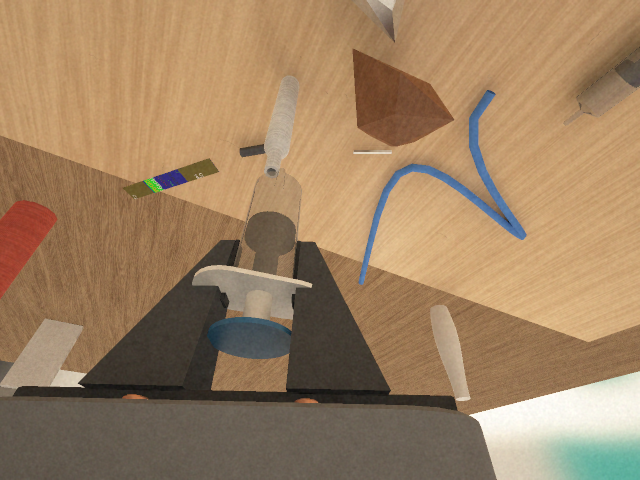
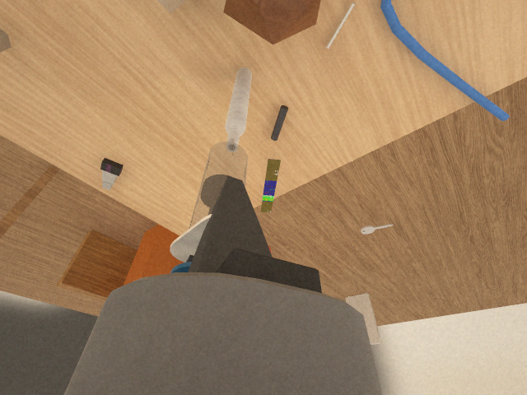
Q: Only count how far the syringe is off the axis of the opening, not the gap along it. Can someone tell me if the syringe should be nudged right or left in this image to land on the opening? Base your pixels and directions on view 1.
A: It should be nudged left.

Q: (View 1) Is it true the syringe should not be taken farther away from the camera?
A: No

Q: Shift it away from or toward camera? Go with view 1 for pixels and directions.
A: Away

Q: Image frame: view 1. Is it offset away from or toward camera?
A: Toward
